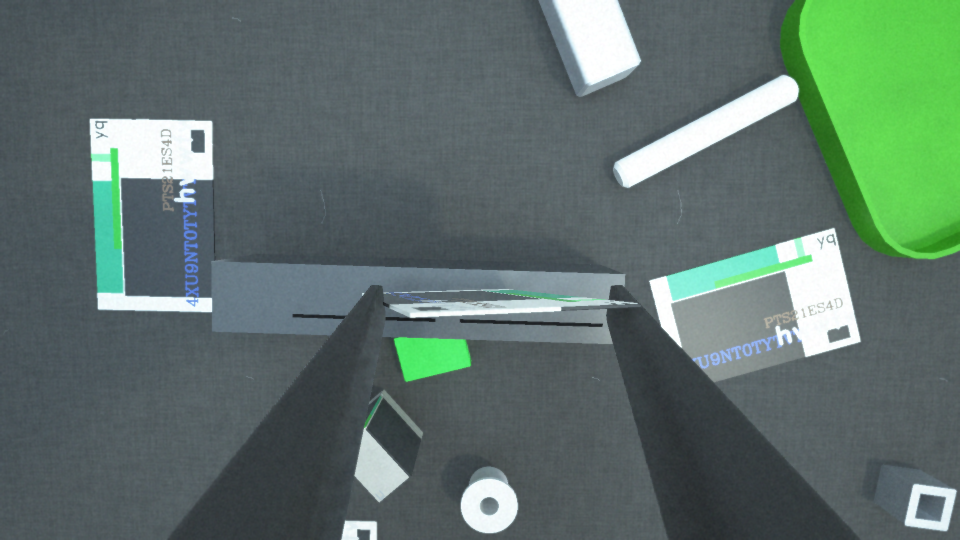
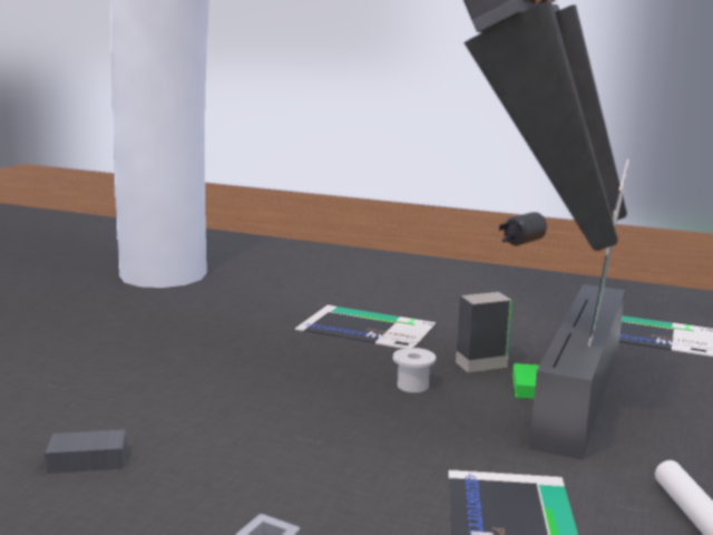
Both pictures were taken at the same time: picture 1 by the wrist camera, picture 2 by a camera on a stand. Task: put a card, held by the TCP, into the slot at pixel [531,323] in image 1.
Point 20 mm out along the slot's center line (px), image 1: (536, 334)
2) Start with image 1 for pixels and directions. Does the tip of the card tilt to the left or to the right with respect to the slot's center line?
Left
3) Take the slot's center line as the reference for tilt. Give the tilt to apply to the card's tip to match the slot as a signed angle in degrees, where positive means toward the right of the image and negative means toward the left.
+18°
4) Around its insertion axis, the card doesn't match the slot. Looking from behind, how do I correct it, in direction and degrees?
Clockwise by 2°
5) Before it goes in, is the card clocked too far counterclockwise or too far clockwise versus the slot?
counterclockwise
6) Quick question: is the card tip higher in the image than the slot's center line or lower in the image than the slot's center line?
Higher
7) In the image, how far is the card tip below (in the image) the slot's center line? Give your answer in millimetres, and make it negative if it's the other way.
-13
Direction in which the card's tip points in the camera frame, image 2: [0.02, 0.81, 0.58]
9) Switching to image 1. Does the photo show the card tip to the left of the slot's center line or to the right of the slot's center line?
Left
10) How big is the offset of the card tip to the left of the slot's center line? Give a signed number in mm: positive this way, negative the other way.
+35
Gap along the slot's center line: 9 mm
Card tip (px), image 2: (596, 316)
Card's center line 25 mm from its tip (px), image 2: (603, 281)
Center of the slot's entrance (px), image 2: (562, 349)
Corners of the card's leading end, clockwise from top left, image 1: (365, 293), (503, 289), (503, 291), (365, 295)
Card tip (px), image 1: (437, 292)
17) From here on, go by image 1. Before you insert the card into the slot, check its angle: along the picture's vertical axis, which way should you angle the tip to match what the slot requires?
Up
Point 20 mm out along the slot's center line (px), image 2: (566, 313)
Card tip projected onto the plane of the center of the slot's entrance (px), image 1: (438, 289)
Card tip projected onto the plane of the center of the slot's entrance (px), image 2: (594, 331)
